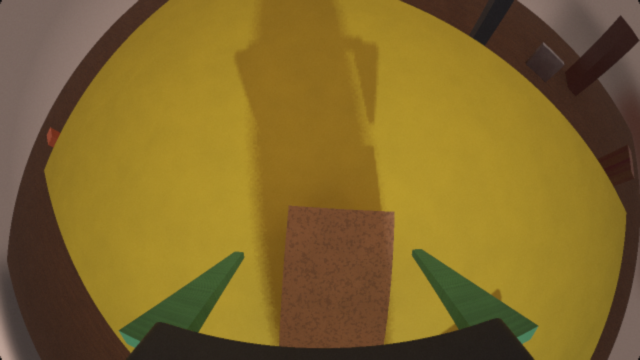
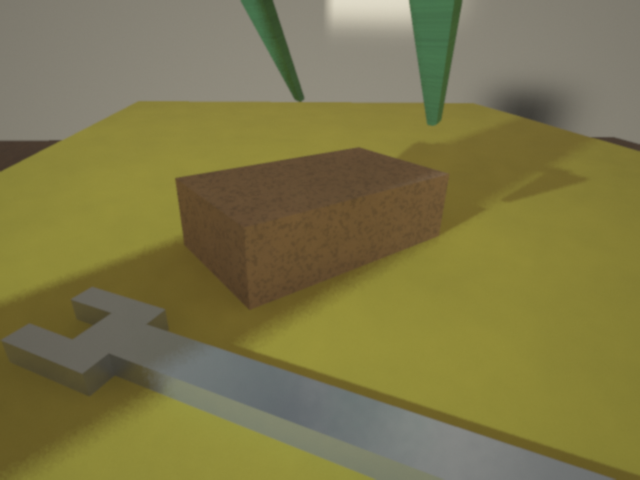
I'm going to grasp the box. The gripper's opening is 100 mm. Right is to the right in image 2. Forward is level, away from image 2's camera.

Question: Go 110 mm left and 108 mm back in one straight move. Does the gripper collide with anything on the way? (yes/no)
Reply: no
